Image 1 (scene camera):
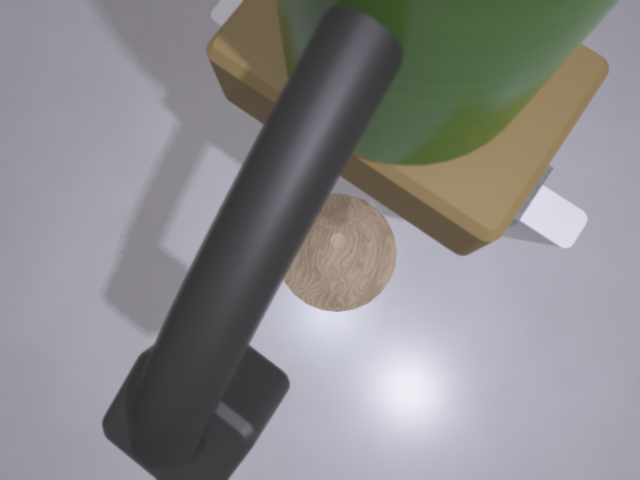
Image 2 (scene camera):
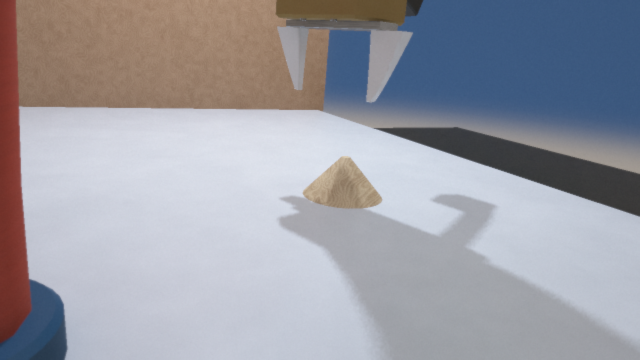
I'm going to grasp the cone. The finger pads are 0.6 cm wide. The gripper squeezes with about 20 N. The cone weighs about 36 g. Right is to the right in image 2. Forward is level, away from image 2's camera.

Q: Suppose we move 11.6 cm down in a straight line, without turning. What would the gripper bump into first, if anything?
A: The table
